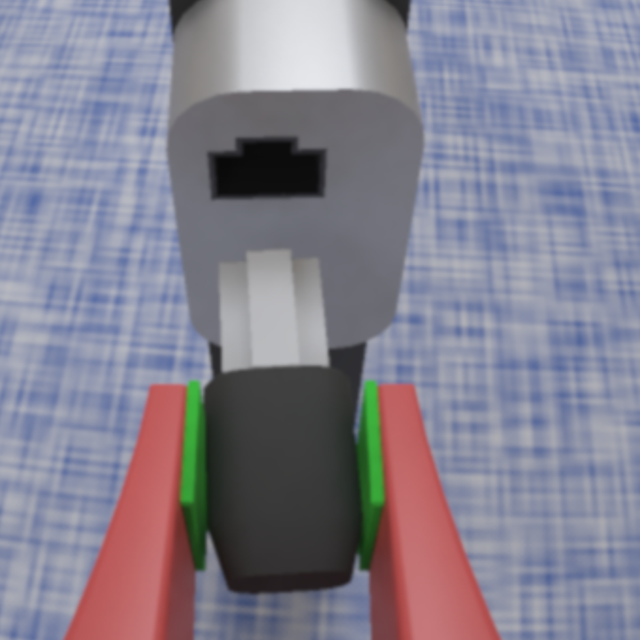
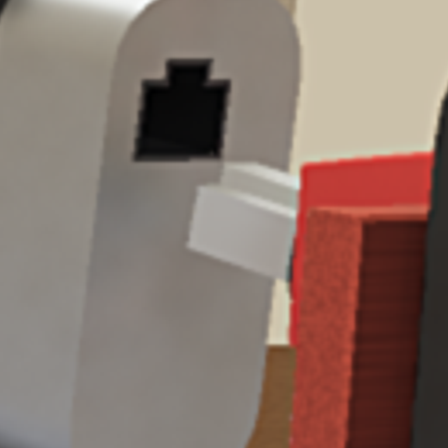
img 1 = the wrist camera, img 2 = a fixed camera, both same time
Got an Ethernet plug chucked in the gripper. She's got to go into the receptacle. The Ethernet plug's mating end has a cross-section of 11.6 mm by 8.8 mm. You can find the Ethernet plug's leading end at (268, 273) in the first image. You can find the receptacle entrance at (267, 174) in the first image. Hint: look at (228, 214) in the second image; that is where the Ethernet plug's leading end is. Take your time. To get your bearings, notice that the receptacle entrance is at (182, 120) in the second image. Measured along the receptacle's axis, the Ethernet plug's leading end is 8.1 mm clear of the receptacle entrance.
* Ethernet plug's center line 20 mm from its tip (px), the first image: (279, 429)
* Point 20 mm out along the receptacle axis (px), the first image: (271, 319)
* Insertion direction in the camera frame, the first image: [-0.03, -0.77, 0.64]
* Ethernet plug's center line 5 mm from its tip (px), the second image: (263, 226)
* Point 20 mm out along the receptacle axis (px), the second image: (324, 153)
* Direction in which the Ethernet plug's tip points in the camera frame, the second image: [-0.75, -0.27, 0.60]
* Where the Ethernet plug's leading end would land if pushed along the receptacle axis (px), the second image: (171, 200)
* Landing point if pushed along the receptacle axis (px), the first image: (267, 219)
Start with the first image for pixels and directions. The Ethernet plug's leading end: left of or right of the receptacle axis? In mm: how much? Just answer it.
Left, 0.2 mm
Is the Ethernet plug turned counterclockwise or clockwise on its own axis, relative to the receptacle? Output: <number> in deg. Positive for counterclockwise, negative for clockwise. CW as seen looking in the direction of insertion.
0
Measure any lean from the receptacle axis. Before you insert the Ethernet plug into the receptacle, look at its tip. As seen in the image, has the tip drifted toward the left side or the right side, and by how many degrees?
The left side, 2 degrees
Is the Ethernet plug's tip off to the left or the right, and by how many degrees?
The left, 2°
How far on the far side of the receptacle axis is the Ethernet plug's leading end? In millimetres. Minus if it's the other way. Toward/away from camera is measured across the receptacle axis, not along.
8.5
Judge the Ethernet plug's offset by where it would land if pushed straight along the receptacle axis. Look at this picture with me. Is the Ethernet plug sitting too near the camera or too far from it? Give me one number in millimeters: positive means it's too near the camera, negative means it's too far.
-8.5 mm
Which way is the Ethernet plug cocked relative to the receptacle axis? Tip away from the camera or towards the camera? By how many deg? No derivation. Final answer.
Towards, 4 degrees
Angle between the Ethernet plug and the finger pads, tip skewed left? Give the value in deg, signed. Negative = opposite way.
4
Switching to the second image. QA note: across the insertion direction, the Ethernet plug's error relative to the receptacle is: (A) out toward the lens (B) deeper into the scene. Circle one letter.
B
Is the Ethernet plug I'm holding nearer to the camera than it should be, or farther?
It's farther than it should be.
